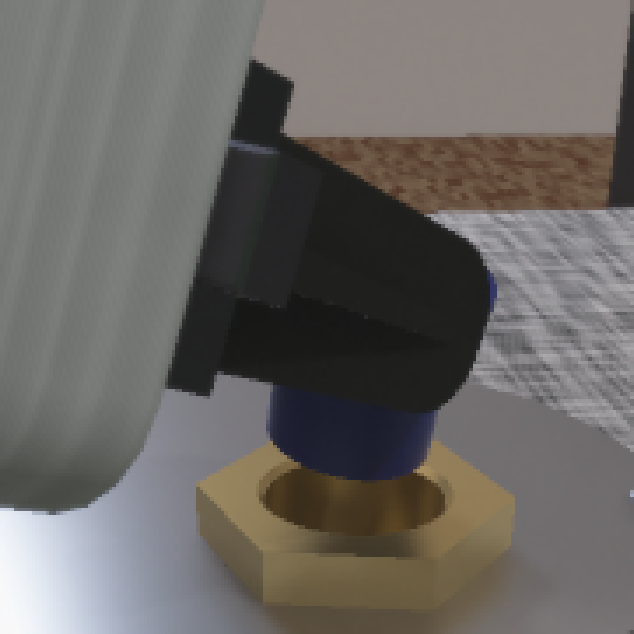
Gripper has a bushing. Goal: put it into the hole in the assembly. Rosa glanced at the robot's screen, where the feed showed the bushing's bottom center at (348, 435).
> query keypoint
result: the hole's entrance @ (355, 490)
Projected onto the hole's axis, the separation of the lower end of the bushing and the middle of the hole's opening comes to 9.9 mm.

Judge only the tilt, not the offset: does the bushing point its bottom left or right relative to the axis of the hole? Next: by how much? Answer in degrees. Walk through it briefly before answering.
Bottom at (348, 435)
10 mm back along its center line: (359, 376)
If it were straight, that would be at (350, 371)
The difference has a component of 9.3 px right
At about 6.79 px/mm, that's 9.3 / 6.79 = 1.4 mm
Its tail end leans asin(1.4 / 10) = 8° that way, so its bottom points left
Final answer: left, 8°

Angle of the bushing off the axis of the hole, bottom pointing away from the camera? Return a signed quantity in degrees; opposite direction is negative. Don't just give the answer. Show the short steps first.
Bottom at (348, 435)
10 mm back along its center line: (359, 376)
If it were straight, that would be at (350, 371)
The difference has a component of 3.0 px toward the camera
At about 2.44 px/mm, that's 3.0 / 2.44 = 1.2 mm
Its tail end leans asin(1.2 / 10) = 7° that way, so its bottom points away from the camera
Final answer: 7

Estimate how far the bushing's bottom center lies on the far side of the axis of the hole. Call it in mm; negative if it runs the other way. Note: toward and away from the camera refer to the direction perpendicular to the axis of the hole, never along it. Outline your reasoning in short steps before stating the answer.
Bottom at (348, 435), hole at (355, 490)
Gap along the axis ≈ 9.9 mm
Pushed straight in, it lands at (347, 495)
Its miss has a component of 4.7 px toward the camera
Scale that way ≈ 2.76 px/mm
Offset = 4.7 / 2.76 = 1.7 mm
Final answer: -1.7

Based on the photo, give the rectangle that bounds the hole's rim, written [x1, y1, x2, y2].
[264, 453, 445, 531]

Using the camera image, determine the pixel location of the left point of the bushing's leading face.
(266, 422)

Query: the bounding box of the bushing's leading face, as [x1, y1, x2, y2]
[266, 393, 428, 480]

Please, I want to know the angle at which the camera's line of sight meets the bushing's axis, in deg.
60°
